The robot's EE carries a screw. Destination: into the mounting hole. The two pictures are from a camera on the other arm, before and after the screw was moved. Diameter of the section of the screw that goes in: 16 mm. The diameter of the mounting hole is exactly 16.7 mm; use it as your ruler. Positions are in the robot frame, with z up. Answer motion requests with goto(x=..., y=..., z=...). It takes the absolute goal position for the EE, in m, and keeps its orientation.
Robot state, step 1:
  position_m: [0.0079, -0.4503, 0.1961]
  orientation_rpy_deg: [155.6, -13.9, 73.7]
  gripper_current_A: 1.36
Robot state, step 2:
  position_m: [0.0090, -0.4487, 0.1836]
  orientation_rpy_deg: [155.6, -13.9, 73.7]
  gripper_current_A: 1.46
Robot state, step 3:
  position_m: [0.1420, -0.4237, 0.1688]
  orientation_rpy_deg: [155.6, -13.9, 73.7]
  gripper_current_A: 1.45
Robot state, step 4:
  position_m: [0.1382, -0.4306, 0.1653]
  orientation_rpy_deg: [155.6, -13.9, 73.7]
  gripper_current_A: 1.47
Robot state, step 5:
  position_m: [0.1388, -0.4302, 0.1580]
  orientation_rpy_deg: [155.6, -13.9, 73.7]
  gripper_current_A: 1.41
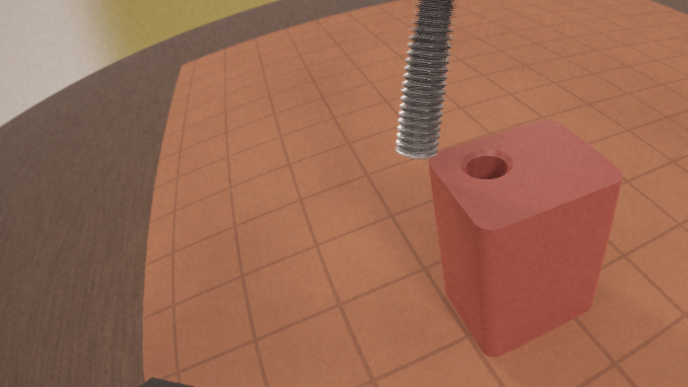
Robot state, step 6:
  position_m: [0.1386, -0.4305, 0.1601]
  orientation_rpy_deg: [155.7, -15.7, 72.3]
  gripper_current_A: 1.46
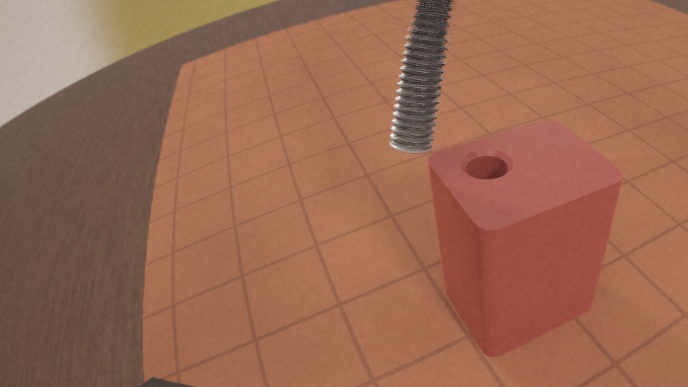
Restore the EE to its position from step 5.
goto(x=0.1388, y=-0.4302, z=0.1580)

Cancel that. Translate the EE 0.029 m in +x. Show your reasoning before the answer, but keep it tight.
Now at [0.1386, -0.4305, 0.1601]
Move by [0.0290, 0.0000, 0.0000]
x: 0.1386 + 0.0290 = 0.1676
y: -0.4305 + 0.0000 = -0.4305
z: 0.1601 + 0.0000 = 0.1601
Answer: goto(x=0.1676, y=-0.4305, z=0.1601)
